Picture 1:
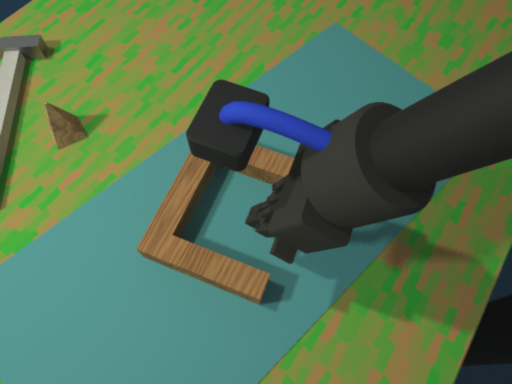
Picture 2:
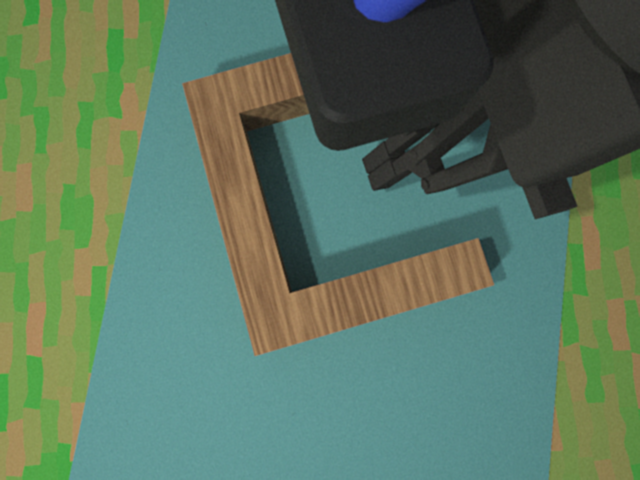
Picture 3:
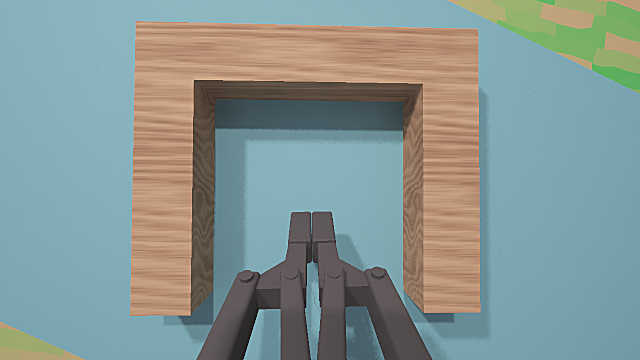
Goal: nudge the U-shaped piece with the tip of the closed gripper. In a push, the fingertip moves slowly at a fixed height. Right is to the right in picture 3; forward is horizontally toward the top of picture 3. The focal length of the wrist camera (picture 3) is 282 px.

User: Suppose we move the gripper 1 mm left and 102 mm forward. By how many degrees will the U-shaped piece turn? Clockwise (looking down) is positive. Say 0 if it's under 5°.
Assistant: 0

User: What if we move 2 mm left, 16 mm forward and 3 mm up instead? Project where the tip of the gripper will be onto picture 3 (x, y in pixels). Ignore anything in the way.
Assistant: [307, 188]

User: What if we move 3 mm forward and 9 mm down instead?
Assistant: [311, 214]

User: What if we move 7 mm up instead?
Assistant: [311, 223]
